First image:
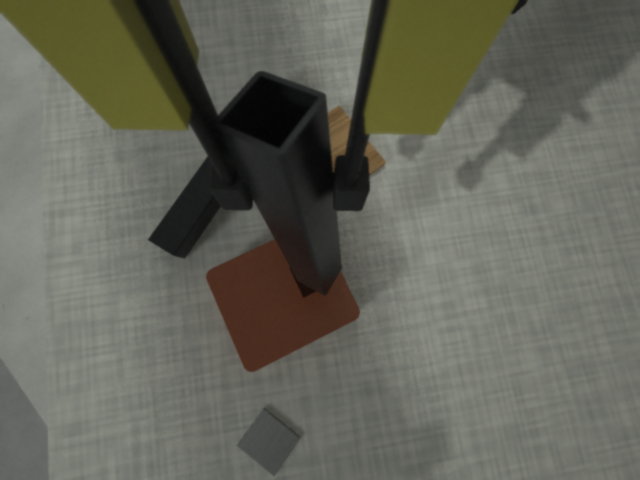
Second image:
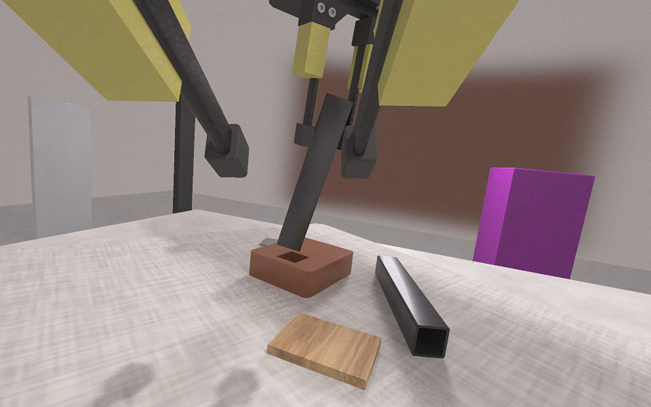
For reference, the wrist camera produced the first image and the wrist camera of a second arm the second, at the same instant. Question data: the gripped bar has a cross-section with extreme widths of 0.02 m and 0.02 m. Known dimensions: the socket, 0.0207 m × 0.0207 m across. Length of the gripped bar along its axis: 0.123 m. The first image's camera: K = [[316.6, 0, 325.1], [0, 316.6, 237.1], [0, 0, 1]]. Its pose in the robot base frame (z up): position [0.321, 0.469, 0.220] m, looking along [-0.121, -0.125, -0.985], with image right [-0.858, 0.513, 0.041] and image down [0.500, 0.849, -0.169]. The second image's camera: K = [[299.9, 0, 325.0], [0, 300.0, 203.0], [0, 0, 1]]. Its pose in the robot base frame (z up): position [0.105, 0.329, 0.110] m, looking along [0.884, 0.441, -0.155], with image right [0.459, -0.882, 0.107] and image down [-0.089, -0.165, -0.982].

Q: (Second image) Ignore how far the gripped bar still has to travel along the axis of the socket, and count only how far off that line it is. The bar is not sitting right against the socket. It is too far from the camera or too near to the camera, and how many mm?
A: Too near to the camera, by 2.6 mm.

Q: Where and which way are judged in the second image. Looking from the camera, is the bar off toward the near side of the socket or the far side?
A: Near side
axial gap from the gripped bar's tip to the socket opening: 12.9 mm

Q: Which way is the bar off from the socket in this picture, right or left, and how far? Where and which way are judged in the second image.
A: Left, 4.2 mm

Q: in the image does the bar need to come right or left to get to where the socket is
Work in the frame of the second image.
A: right
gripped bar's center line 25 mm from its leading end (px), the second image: (298, 216)
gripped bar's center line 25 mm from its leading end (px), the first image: (314, 258)
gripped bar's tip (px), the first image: (319, 273)

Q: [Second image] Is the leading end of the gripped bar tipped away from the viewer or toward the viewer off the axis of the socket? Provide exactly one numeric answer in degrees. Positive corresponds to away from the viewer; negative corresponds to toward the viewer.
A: 10

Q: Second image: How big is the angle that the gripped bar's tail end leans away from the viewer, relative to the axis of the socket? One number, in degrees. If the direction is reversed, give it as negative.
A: -10
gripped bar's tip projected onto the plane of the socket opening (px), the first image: (319, 274)
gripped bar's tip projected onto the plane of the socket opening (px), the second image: (288, 257)
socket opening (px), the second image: (293, 256)
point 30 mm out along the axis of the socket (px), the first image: (310, 272)

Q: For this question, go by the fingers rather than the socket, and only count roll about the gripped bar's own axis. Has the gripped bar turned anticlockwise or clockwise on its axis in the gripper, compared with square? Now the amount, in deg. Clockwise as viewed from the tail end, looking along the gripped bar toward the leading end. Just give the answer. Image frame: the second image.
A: 31° clockwise
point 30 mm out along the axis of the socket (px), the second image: (296, 223)

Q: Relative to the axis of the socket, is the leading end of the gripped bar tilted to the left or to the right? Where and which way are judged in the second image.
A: left

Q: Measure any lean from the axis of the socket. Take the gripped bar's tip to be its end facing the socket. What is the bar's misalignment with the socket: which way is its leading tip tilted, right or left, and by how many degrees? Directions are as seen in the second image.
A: Left, 12 degrees

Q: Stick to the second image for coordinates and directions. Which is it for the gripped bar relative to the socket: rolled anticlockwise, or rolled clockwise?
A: anticlockwise

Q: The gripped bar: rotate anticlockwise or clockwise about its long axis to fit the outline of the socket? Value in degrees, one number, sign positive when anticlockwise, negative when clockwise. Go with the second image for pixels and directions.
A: -34
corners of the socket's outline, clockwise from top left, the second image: (276, 256), (291, 251), (309, 257), (295, 263)
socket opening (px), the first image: (311, 275)
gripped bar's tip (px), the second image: (289, 242)

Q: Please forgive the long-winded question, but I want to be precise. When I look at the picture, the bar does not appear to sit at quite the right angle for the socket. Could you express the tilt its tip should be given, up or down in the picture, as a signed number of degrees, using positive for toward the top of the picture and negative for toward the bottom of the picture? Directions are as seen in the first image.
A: +14°

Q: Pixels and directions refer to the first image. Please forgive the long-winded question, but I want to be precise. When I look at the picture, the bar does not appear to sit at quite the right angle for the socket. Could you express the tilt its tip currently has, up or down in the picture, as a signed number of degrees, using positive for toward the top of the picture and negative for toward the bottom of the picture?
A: -14°
